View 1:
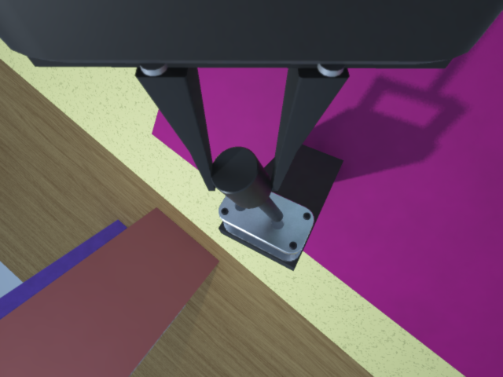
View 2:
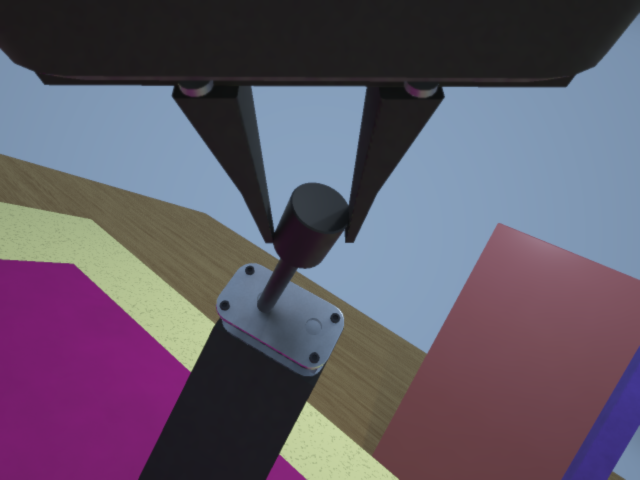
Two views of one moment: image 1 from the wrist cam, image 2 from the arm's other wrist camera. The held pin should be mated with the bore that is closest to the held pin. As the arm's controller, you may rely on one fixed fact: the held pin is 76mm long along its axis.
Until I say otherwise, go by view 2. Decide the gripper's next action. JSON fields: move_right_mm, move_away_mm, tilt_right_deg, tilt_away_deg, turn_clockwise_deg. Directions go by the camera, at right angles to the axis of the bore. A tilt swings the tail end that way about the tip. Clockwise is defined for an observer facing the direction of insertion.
{"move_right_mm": 0.4, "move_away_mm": 3.9, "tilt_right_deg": -14, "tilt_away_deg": -3, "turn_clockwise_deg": 0}
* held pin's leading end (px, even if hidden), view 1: (277, 216)
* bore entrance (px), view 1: (277, 223)
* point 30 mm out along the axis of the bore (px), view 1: (279, 205)
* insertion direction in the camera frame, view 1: [0.07, 0.44, 0.89]
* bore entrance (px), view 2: (265, 298)
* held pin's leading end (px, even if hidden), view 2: (264, 305)
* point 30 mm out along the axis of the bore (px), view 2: (263, 273)
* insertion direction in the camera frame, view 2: [-0.10, 0.50, 0.86]
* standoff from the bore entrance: 2 mm
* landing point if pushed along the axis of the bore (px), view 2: (264, 306)
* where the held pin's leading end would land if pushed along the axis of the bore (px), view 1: (277, 217)
